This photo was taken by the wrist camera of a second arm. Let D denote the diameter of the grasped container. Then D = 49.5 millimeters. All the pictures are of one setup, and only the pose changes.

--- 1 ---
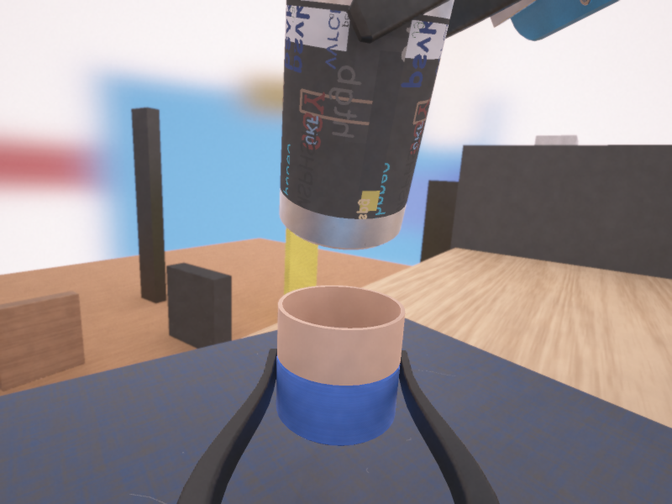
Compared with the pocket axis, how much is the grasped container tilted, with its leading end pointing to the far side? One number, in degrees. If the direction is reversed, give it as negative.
20.0
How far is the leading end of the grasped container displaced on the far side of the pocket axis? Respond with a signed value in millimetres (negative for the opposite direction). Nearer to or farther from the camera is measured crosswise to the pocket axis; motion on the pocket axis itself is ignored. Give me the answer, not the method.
-1.2
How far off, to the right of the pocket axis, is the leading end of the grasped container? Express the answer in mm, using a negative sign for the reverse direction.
-2.6
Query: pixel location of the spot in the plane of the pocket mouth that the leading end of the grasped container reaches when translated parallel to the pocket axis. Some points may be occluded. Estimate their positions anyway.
(335, 304)

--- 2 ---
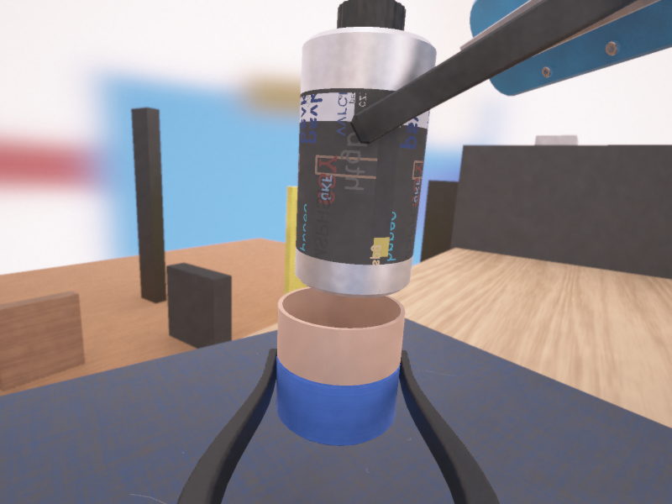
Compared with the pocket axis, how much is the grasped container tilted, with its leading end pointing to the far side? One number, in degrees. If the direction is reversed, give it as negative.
2.7
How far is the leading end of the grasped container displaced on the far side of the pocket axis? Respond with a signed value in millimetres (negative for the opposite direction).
3.3
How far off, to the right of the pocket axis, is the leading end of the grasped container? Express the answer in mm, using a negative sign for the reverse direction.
3.8
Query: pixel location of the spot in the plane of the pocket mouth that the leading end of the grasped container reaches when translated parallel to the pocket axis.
(350, 302)

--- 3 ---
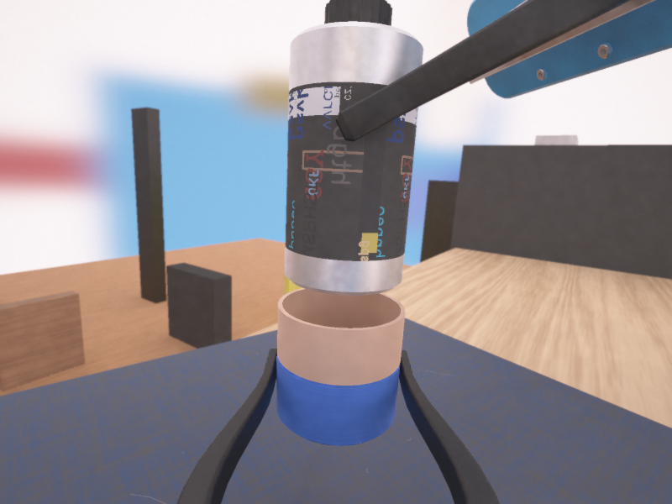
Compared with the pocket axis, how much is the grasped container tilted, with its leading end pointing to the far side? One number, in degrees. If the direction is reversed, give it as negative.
0.0
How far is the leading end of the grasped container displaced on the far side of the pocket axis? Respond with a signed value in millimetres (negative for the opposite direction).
0.0
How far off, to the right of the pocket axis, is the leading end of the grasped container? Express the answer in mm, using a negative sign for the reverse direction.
0.0
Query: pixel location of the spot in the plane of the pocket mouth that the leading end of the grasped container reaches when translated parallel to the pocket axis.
(341, 304)

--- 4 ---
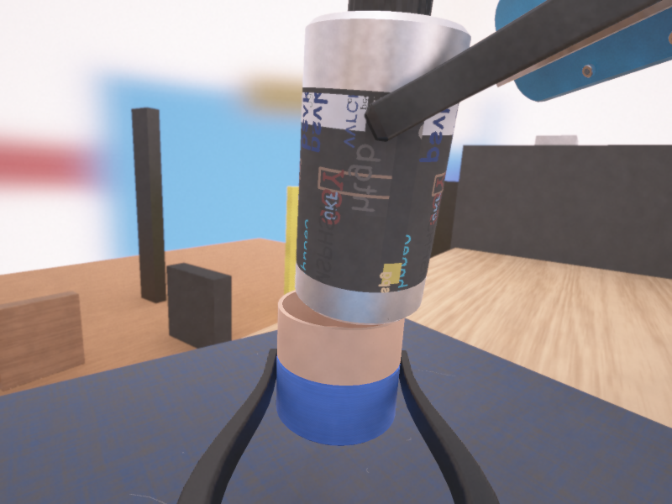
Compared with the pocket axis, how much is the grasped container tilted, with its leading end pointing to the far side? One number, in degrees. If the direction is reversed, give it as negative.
10.0
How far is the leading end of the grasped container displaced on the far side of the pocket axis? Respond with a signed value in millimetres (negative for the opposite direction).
-12.3
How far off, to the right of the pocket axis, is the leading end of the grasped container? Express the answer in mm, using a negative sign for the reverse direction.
6.4
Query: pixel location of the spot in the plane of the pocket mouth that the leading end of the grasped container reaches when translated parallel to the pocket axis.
(355, 315)

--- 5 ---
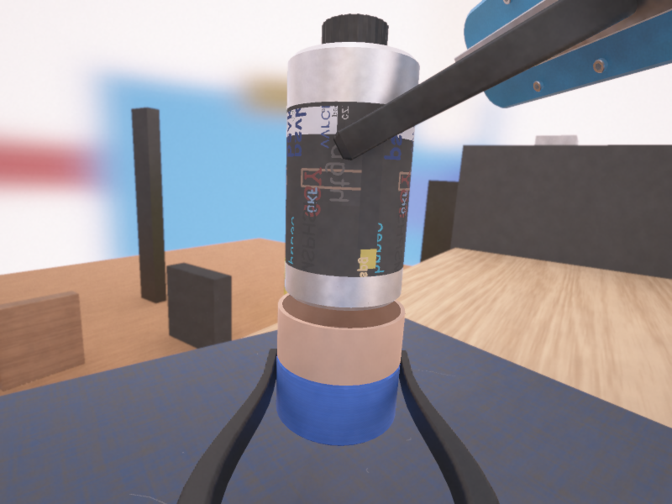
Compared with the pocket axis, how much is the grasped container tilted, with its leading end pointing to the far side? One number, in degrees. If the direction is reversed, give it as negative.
0.1
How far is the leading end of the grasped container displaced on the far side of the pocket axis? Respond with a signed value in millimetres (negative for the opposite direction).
0.0
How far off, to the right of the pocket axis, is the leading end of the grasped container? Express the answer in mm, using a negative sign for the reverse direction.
0.2
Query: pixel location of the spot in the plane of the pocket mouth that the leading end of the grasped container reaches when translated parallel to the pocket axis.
(341, 304)

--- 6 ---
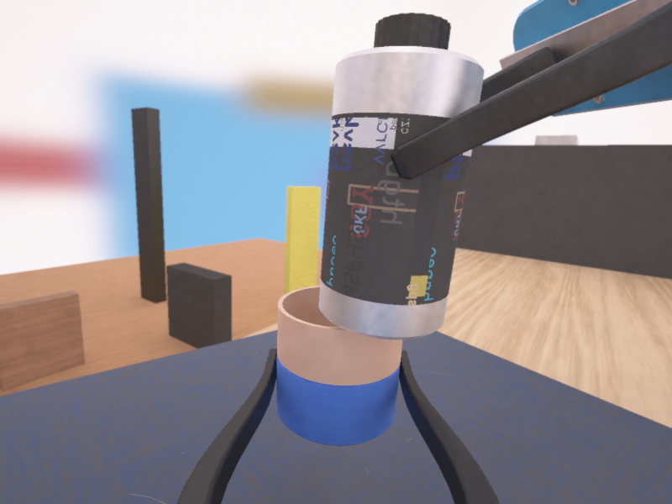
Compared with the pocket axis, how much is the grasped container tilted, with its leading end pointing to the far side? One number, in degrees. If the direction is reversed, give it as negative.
1.7
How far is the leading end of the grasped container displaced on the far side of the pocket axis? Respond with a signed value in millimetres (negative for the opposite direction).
-10.9
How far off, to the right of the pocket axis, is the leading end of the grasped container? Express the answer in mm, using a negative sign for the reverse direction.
16.2
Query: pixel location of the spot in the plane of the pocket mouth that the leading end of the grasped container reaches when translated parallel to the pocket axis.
(379, 316)

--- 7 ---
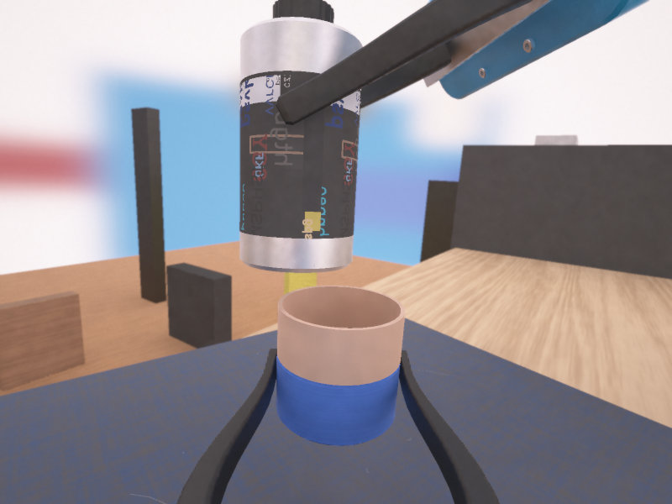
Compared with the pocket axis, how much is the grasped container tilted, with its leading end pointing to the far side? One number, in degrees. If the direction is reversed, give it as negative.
-3.3
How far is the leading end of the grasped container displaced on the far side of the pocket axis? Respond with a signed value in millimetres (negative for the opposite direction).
8.7
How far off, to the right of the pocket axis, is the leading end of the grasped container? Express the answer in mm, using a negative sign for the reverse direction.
-20.6
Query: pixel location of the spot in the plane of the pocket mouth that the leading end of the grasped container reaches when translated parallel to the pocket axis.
(295, 295)

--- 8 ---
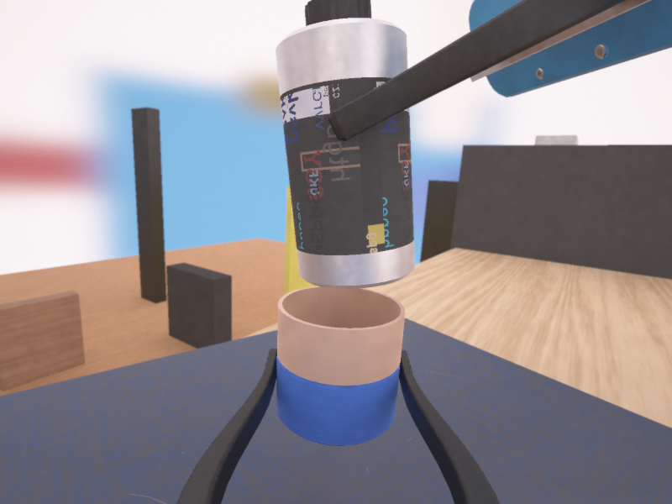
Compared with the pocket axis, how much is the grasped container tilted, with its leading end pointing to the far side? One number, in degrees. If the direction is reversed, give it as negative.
1.3
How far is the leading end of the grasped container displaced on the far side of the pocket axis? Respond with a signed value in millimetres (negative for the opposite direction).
3.4
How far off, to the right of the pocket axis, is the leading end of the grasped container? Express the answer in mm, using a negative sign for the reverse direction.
5.7
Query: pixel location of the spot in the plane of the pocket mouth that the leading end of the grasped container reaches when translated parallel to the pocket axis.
(354, 302)
